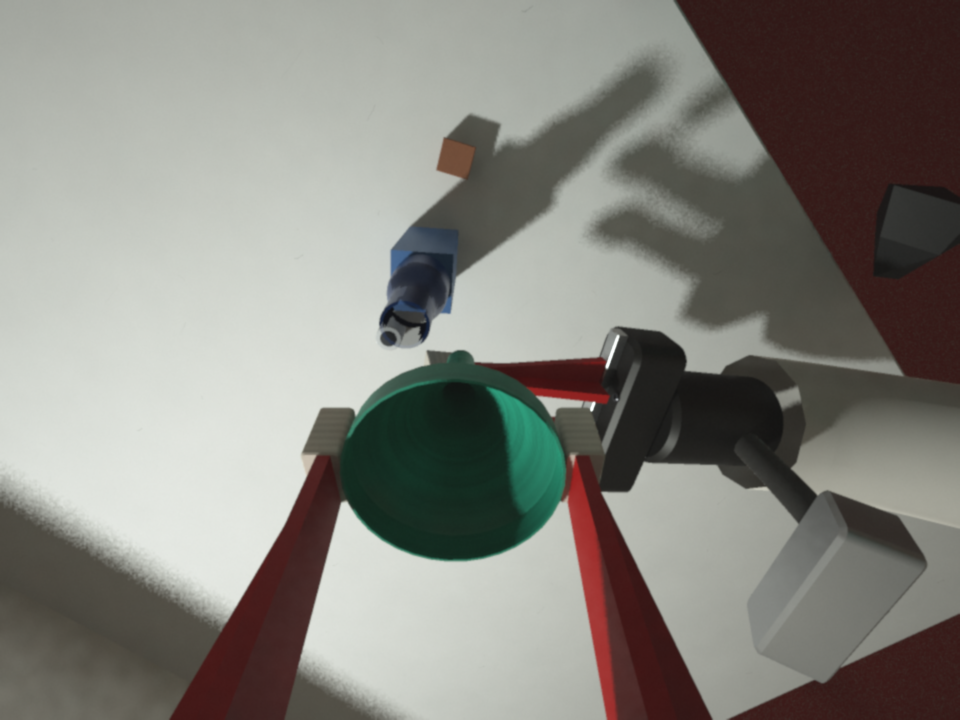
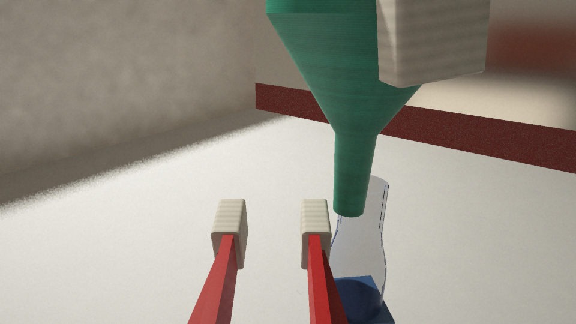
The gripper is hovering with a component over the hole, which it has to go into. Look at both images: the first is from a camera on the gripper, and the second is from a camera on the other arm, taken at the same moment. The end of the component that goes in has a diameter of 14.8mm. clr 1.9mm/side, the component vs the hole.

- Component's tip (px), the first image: (460, 362)
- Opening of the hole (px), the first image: (404, 325)
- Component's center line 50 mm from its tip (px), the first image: (456, 424)
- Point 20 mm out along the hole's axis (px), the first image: (397, 343)
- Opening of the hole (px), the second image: (364, 183)
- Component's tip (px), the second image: (348, 209)
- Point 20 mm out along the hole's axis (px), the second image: (369, 141)
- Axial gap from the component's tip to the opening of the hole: 1.1 mm
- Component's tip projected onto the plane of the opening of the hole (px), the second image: (348, 211)
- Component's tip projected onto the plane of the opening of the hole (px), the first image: (460, 361)
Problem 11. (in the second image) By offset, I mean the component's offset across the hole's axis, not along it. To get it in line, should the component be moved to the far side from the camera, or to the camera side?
To the far side from the camera, 28.4 mm.
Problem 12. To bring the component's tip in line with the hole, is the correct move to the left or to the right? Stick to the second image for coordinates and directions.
Right
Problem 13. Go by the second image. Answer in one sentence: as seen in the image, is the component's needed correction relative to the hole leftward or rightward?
Its needed correction is rightward.
